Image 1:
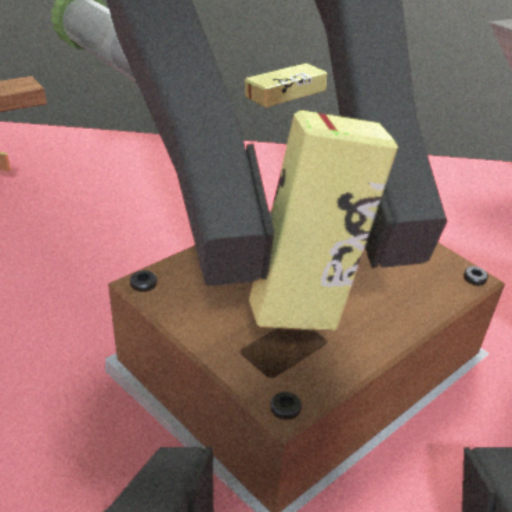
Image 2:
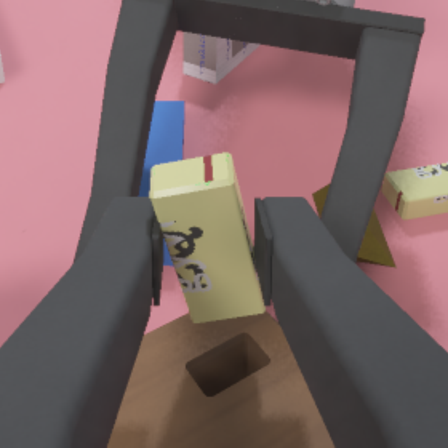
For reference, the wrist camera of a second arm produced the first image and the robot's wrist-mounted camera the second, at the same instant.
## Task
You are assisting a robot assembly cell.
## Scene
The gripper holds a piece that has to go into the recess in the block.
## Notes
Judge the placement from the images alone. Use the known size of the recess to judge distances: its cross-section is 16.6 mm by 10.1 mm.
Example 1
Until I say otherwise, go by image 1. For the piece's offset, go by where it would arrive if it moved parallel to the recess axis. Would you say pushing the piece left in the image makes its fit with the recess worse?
No
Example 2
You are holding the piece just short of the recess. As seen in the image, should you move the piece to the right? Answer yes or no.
No
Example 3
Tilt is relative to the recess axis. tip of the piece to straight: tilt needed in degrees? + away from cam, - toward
+9°
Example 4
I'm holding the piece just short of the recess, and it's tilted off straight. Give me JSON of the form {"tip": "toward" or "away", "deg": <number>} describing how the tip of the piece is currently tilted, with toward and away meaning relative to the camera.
{"tip": "toward", "deg": 9}
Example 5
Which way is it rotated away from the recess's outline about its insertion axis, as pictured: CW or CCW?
CW
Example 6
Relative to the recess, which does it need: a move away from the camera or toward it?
away
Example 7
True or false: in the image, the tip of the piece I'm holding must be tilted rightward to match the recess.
True
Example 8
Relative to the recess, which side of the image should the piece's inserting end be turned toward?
Right
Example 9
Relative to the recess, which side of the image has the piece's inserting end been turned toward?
Left
